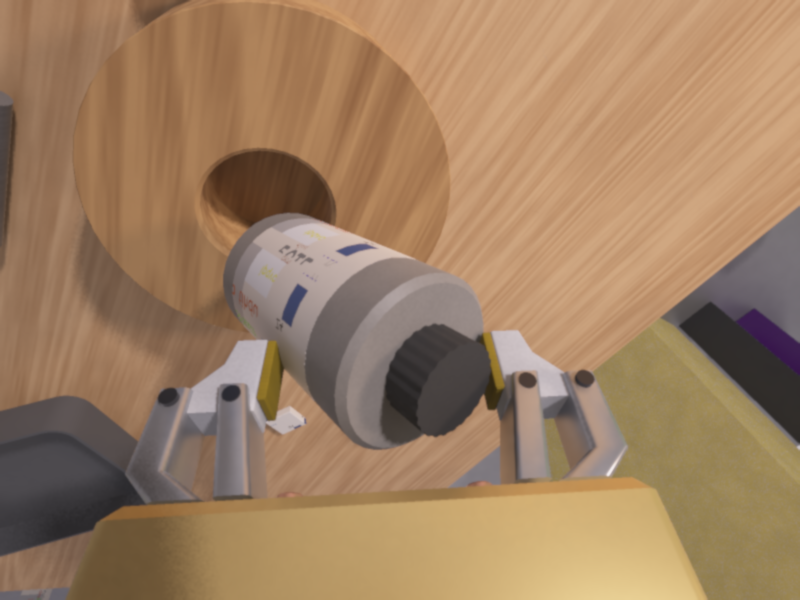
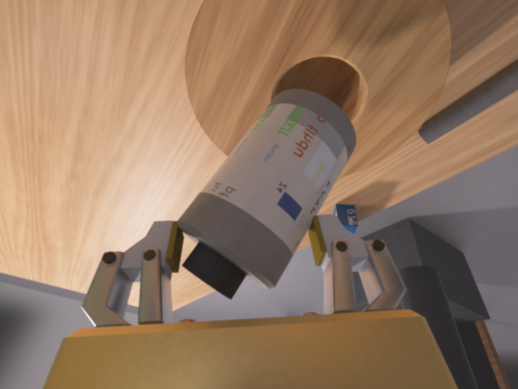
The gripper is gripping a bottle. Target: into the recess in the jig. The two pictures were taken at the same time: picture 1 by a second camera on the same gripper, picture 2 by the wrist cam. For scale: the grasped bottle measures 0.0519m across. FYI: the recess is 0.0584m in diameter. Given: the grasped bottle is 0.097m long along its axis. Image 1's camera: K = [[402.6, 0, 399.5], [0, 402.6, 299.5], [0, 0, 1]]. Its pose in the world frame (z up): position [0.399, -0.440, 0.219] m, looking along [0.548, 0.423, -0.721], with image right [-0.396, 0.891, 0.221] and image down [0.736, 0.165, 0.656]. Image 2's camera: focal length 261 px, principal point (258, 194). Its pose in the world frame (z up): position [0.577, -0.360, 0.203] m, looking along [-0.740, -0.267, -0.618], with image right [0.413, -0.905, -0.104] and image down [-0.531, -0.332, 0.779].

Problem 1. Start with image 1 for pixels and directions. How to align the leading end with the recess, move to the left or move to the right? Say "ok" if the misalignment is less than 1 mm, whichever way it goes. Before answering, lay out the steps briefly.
Leading end at (286, 275), recess at (269, 214)
Gap along the axis ≈ 36.9 mm
Pushed straight in, it lands at (285, 228)
Its miss has a component of 16.3 px to the right
Scale that way ≈ 2.22 px/mm
Offset = 16.3 / 2.22 = 7.3 mm
Answer: Left

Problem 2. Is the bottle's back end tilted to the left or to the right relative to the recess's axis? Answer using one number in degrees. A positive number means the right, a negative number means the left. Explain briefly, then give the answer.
Leading end at (286, 275)
50 mm back along its center line: (352, 319)
If it were straight, that would be at (289, 369)
The difference has a component of 61.4 px to the right
At about 3.11 px/mm, that's 61.4 / 3.11 = 19.7 mm
Its back end leans asin(19.7 / 50) = 23° that way, so its leading end points to the left
Answer: 23

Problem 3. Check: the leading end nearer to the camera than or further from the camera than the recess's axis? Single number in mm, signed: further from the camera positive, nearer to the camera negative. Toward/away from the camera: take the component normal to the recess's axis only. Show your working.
Image 1: leading end at (286, 275), recess at (269, 214)
Image 2: leading end at (311, 127), recess at (317, 103)
Let g be the gap along the axis, d the offset away from image 1's camera, and s the offset to the right in image 1
s ≈ 7.4 mm
In image 1 it looks 24.0 mm out along the axis: 0.49 g + 0.87 d - 0.03 s = 24.0
In image 2 it looks 12.0 mm out along the axis: 0.54 g - 0.77 d - 0.35 s = 12.0
Solving: g = 37.0 mm, d = 7.0 mm
Answer: 7.0

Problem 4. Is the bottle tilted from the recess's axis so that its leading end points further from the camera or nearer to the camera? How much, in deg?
20 degrees further

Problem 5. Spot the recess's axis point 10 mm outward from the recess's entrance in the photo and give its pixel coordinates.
(268, 225)

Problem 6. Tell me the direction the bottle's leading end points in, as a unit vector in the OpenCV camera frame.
[-0.63, -0.34, 0.70]

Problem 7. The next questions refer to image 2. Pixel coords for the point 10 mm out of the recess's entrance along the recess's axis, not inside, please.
(318, 112)

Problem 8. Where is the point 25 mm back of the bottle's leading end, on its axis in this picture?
(289, 160)

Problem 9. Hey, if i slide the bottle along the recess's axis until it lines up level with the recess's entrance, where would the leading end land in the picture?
(310, 91)

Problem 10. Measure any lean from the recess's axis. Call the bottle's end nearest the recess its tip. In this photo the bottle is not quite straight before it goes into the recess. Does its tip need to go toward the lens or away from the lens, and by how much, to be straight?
Away from the lens, 8°

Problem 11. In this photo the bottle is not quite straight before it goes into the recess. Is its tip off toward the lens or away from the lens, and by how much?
Toward the lens, 8°
